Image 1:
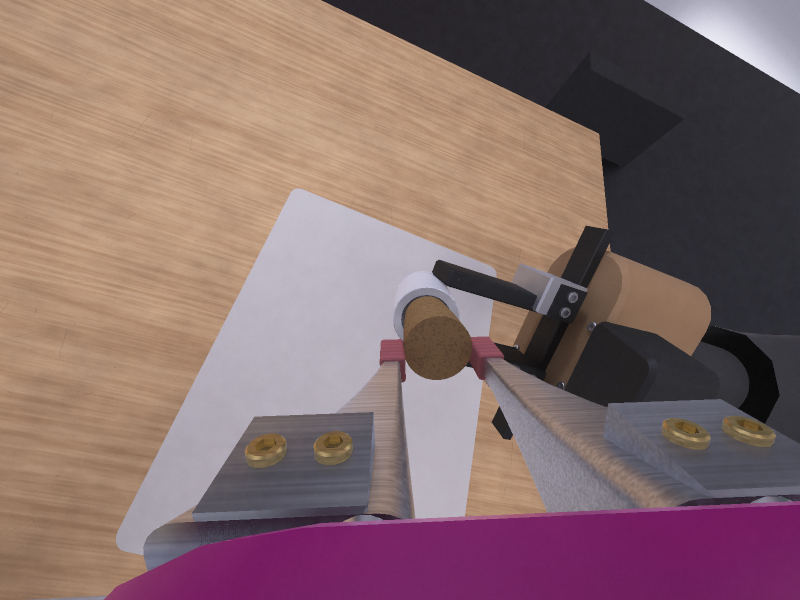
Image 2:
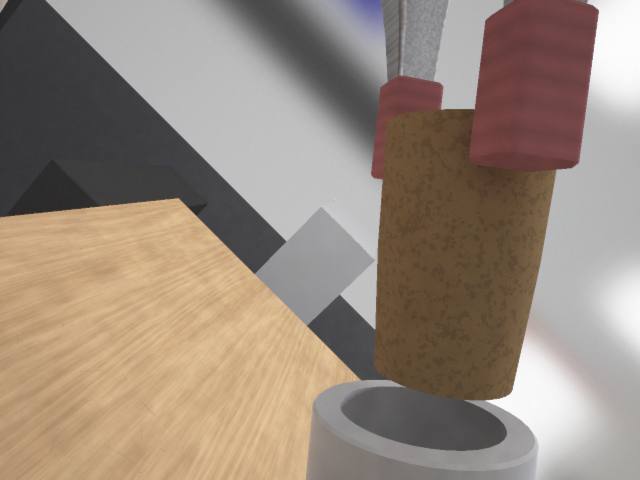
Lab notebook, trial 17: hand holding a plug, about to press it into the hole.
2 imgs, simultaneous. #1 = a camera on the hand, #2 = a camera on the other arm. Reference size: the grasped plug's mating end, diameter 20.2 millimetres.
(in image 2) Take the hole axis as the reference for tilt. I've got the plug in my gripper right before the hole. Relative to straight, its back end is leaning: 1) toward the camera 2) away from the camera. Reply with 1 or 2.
1
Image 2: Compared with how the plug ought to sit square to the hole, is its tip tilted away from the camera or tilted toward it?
Away from the camera
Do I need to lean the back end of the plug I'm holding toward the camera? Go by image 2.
No.
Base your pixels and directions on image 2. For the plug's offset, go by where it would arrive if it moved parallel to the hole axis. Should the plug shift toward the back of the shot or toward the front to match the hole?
Toward the front
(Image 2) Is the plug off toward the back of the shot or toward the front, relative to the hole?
Toward the back
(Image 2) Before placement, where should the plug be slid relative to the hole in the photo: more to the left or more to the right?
It should be slid more to the left.
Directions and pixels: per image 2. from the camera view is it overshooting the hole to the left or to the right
to the right
